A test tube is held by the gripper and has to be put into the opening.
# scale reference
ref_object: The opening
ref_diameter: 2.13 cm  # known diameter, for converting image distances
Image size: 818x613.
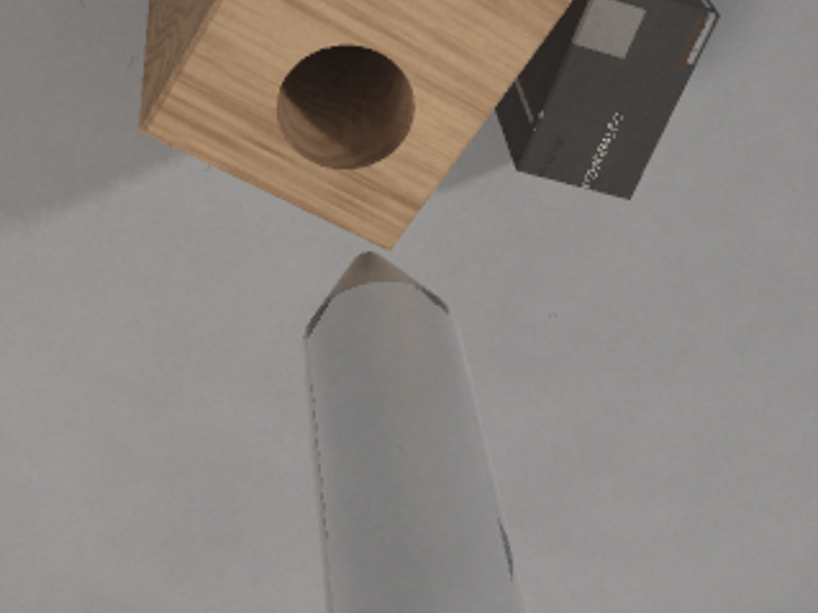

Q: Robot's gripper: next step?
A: It's lined up and straight, so slide it straight in.
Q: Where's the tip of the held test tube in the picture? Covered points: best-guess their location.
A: [369, 267]
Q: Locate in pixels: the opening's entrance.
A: [346, 109]
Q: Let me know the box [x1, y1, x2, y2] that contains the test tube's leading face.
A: [350, 251, 387, 282]
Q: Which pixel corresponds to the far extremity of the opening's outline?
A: [356, 168]
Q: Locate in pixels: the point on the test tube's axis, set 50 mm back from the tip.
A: [414, 541]
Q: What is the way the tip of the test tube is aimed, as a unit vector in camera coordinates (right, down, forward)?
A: [-0.18, -0.62, 0.77]
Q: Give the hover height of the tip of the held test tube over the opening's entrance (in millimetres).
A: 43 mm
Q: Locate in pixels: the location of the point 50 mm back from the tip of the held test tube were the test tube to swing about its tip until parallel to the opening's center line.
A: [414, 542]
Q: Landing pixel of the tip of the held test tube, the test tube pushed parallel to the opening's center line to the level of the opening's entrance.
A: [343, 111]
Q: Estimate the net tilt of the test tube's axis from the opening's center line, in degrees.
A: 0.1°
